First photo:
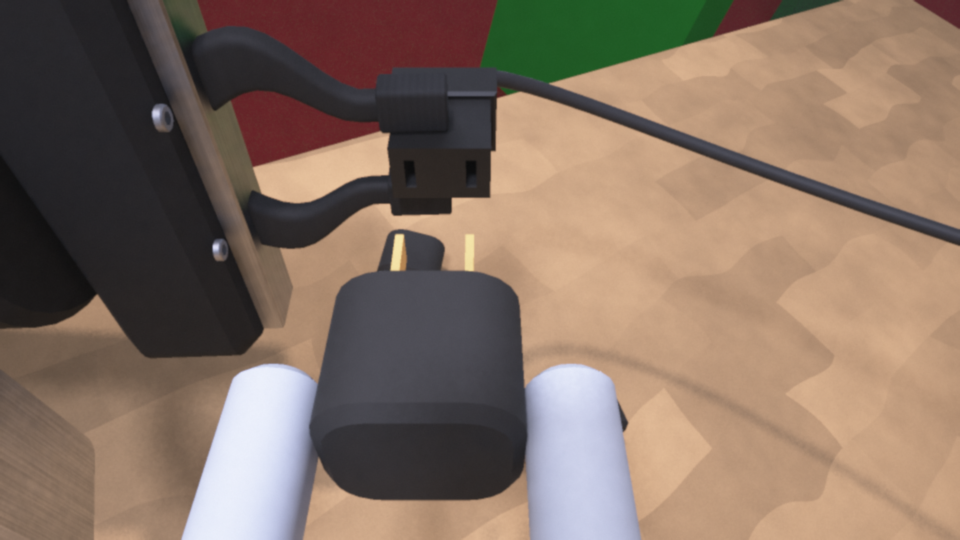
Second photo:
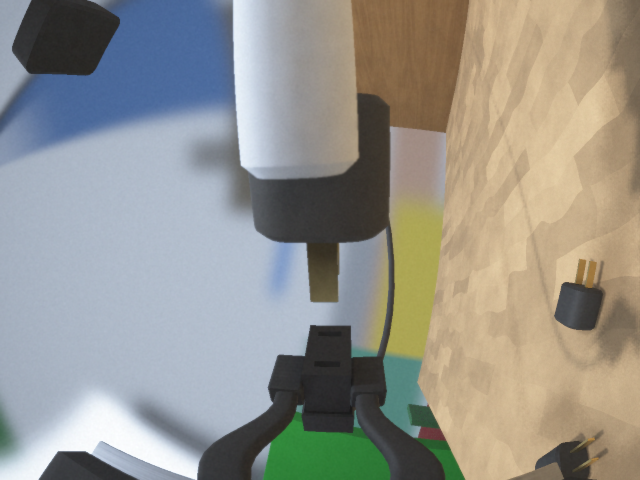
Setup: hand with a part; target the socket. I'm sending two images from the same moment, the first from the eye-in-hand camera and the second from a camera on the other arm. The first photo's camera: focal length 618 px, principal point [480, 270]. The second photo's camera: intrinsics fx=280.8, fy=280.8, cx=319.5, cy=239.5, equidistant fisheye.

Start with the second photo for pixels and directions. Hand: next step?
It's lined up and straight, so slide it straight in.
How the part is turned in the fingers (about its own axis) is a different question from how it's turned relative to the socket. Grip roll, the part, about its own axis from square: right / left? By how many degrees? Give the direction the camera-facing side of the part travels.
0 degrees
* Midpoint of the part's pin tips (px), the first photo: [435, 245]
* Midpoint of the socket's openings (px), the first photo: [440, 174]
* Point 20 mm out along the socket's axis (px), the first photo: [435, 241]
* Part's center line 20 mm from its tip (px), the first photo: [429, 332]
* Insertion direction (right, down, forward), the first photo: [0.00, -0.73, 0.68]
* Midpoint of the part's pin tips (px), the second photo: [326, 286]
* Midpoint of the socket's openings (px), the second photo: [328, 348]
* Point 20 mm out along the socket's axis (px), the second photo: [326, 290]
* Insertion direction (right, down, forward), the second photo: [0.04, 0.93, 0.38]
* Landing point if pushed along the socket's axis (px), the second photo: [328, 348]
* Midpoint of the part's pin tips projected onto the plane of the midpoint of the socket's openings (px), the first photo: [440, 174]
